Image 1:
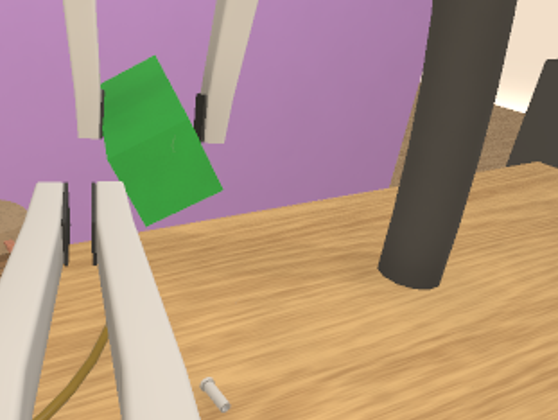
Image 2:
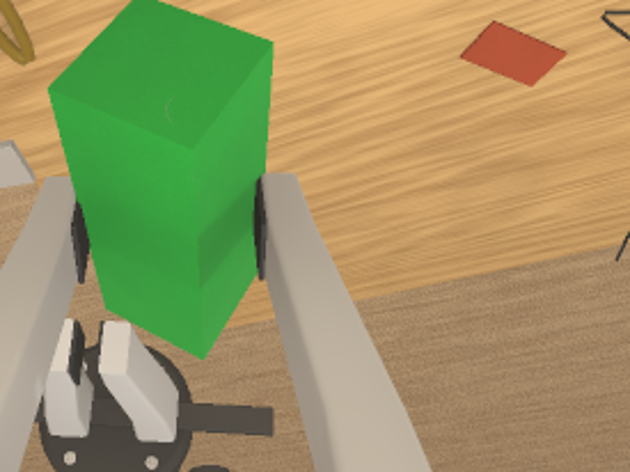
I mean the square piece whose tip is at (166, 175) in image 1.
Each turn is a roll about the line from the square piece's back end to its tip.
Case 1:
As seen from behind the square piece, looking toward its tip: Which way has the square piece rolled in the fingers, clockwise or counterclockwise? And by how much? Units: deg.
31° clockwise

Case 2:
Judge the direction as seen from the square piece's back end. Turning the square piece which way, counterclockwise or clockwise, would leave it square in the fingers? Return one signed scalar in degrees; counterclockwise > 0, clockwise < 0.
+31

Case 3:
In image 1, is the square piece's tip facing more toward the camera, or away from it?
Toward

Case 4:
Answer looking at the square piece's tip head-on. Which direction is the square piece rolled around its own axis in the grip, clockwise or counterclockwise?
Counterclockwise
